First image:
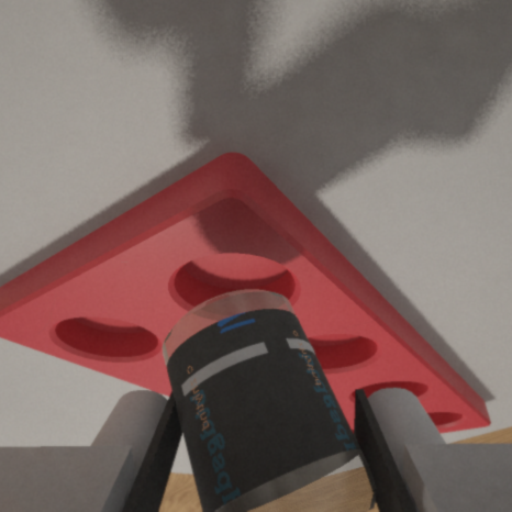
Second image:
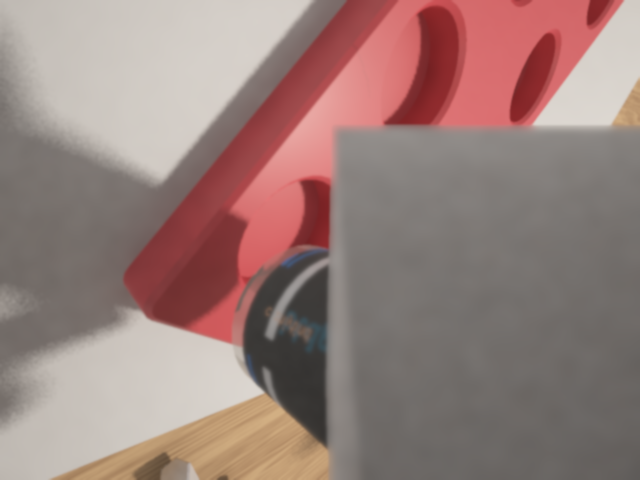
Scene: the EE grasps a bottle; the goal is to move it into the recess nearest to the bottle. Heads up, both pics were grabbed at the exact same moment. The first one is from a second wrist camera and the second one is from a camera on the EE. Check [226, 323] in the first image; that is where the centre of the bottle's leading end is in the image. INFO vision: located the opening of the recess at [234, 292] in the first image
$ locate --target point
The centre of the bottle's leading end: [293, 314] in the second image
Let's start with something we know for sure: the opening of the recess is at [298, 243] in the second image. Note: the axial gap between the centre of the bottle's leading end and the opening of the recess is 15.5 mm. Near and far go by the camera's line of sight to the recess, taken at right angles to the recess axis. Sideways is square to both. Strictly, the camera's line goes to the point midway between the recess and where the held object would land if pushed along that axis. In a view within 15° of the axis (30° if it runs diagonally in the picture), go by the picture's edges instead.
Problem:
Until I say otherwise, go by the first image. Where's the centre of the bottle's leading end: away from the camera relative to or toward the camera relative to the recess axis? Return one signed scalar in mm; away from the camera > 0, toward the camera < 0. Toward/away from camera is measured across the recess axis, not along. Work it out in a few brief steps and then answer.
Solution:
The first image: leading end at [226, 323], recess at [234, 292]
The second image: leading end at [293, 314], recess at [298, 243]
Let g be the gap along the axis, d the offset away from the first image's camera, and s the offset to the right in the first image
s ≈ -1.5 mm
In the first image it looks 6.2 mm out along the axis: 0.86 g + 0.51 d = 6.2
In the second image it looks 11.1 mm across the axis (down is positive): -0.73 d - 0.68 s = 11.1
Solving: g = 15.4 mm, d = -13.8 mm
So: -13.8
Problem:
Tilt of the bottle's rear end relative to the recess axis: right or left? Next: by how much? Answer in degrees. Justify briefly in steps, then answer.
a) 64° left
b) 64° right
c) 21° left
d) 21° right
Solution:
Leading end at [226, 323]
30 mm back along its center line: [284, 483]
If it were straight, that would be at [217, 497]
The difference has a component of 67.4 px right
At about 6.35 px/mm, that's 67.4 / 6.35 = 10.6 mm
Its rear end leans asin(10.6 / 30) = 21° that way, so its leading end points left
So: d
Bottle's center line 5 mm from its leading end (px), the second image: [309, 322]
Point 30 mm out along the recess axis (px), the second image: [403, 320]
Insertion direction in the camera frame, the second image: [-0.66, -0.46, 0.59]
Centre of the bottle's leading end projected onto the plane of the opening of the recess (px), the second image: [247, 271]
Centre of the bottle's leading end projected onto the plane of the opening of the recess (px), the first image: [229, 259]
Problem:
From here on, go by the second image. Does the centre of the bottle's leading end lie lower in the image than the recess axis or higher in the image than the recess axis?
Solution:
Lower
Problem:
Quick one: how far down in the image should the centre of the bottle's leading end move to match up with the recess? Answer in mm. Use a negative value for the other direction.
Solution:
-11.8
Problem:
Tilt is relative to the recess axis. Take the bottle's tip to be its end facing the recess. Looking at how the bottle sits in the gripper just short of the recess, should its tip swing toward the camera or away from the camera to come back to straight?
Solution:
Its tip should swing 18° toward the camera.
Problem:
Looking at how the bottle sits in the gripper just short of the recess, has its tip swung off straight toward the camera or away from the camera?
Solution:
Its tip has swung 18° away from the camera.
